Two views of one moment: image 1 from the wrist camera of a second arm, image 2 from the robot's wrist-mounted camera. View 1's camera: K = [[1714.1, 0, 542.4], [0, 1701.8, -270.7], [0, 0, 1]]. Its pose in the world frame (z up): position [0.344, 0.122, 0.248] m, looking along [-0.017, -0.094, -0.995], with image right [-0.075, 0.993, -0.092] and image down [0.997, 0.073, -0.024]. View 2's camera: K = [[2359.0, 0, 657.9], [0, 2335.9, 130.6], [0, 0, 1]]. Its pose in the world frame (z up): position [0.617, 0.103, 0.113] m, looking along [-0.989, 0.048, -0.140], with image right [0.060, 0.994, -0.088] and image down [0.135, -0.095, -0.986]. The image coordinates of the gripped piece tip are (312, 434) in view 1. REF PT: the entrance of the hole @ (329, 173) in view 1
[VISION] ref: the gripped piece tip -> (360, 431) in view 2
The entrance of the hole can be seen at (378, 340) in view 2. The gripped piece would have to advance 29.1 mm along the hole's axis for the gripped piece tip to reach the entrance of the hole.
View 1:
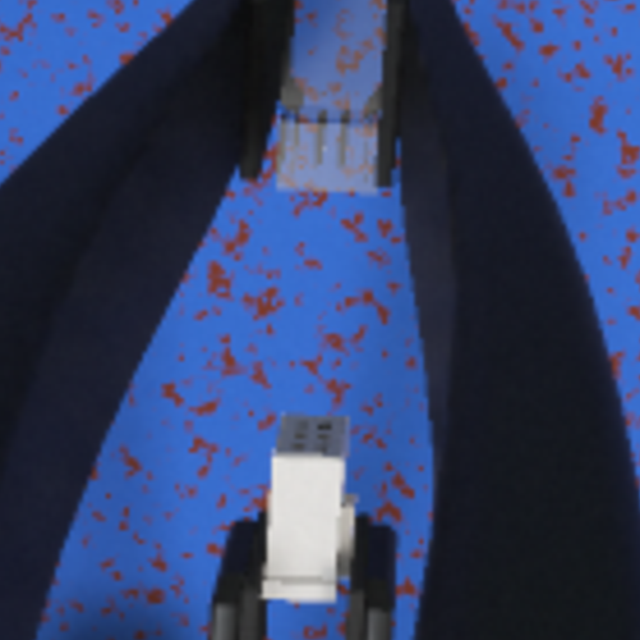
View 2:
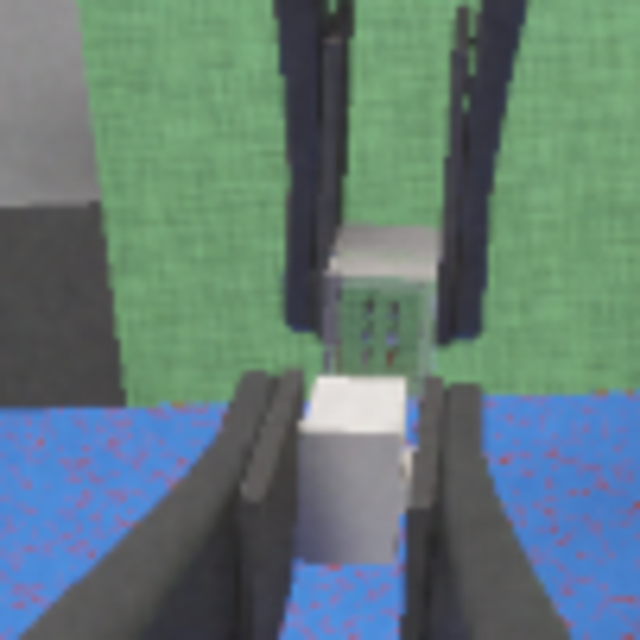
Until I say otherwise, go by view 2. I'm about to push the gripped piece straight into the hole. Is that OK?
Yes. It's lined up and straight, so slide it straight in.

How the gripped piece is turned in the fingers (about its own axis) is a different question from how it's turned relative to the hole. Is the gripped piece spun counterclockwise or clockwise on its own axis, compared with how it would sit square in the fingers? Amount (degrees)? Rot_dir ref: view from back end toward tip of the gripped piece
counterclockwise, 0.8°
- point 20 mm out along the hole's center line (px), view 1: (317, 352)
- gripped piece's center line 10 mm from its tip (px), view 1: (306, 522)
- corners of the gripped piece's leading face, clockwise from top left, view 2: (317, 375), (406, 379), (402, 486), (314, 483)
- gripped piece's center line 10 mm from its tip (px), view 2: (352, 473)
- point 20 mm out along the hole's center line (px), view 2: (366, 401)
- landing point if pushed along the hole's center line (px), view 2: (378, 338)
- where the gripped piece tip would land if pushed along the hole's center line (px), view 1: (329, 173)
